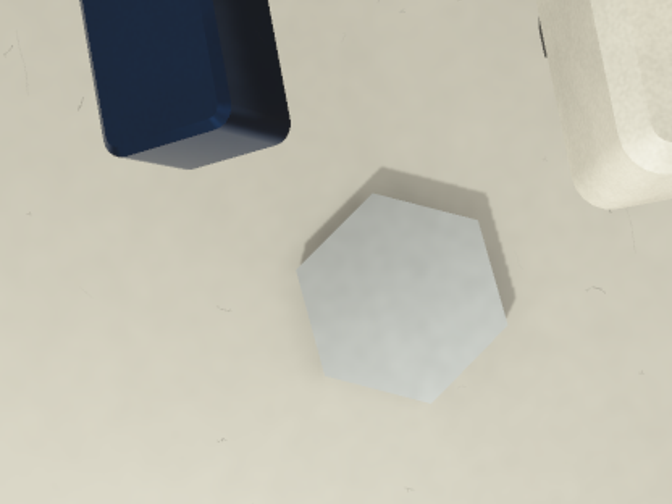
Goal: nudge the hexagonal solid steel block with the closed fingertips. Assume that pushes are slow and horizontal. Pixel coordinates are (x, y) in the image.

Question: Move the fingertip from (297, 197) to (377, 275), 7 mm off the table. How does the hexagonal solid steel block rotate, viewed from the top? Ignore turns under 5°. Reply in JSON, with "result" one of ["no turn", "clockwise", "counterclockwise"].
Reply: {"result": "no turn"}
